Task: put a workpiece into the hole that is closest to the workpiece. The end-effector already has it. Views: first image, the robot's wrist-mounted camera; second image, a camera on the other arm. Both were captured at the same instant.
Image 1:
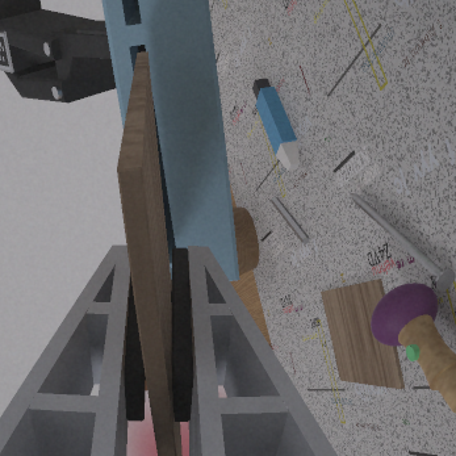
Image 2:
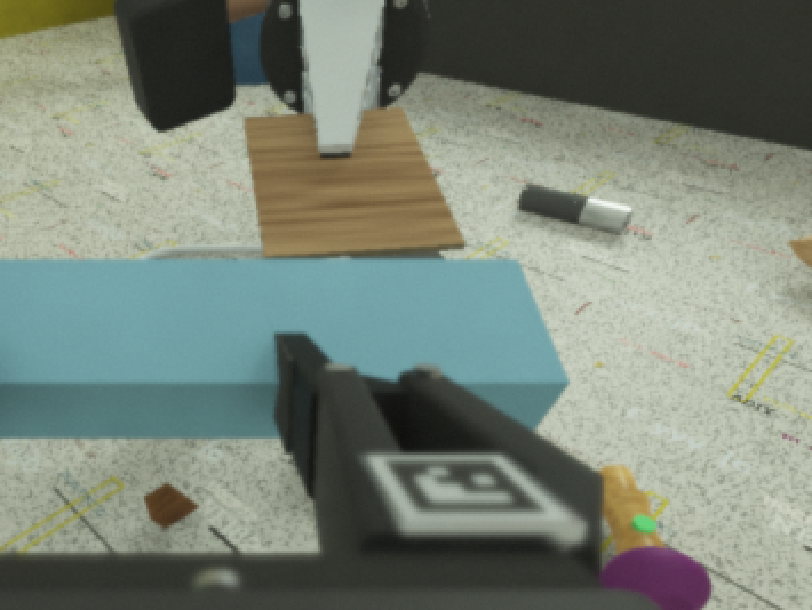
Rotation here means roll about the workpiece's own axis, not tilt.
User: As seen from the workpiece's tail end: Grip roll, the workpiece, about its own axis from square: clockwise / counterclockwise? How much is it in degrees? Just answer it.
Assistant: 6.2° counterclockwise
